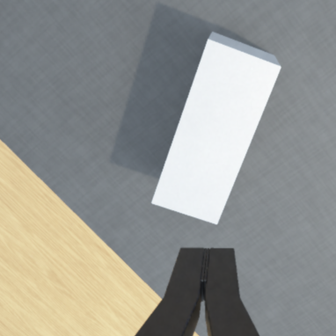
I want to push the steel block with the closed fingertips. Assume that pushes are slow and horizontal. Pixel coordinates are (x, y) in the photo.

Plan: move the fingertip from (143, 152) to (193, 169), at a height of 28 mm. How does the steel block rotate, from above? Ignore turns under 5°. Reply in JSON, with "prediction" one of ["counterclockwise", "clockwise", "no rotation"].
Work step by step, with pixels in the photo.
In the photo, it goes mostly right.
The center of mass is at (214, 127).
The push's line passes below the center of mass.
Pushing right, below the center of mass, turns it counterclockwise.
Answer: {"prediction": "counterclockwise"}
